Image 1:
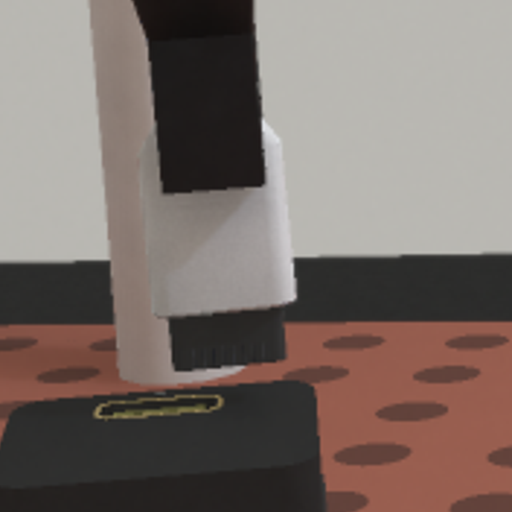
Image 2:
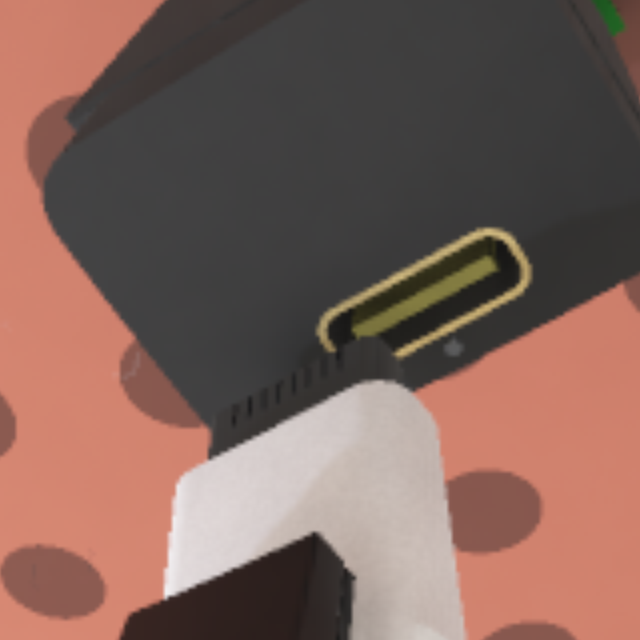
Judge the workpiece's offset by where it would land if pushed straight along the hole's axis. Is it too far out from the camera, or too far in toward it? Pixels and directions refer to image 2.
Too far out from the camera, 9 mm.

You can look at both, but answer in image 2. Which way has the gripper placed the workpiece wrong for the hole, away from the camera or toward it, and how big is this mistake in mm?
Away from the camera, 9 mm.

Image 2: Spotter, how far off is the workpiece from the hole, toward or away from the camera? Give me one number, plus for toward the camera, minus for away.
-9 mm

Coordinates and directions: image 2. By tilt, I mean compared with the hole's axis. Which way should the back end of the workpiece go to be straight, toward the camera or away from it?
Toward the camera, by 5.3°.

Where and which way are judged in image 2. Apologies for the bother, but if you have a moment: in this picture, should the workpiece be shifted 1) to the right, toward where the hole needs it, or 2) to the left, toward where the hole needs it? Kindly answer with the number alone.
1

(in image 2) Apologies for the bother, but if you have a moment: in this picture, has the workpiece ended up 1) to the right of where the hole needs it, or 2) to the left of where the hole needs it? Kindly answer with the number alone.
2

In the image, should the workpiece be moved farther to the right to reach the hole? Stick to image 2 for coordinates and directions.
Yes

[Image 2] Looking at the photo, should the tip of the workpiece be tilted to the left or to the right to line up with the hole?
To the right.

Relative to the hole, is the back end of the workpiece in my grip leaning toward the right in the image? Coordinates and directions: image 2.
Yes

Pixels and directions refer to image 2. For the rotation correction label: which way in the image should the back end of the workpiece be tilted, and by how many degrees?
Left, 6.1°
